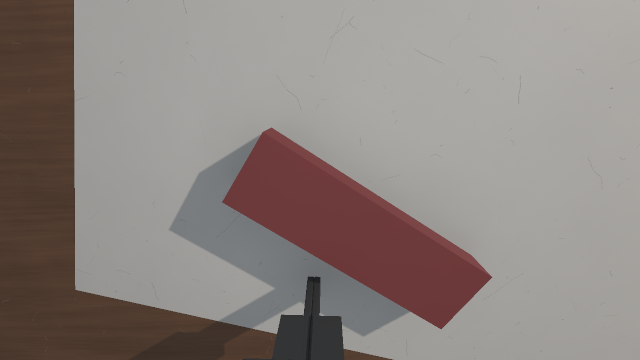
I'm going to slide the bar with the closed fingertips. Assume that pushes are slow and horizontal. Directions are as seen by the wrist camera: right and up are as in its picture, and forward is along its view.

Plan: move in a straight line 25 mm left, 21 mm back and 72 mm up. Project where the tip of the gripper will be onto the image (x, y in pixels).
(268, 170)

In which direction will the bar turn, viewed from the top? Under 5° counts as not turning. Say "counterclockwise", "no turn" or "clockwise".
clockwise

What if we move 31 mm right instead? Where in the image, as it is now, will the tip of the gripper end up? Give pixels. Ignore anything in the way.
(363, 286)

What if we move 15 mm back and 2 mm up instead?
(313, 292)

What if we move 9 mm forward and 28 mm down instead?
(314, 323)
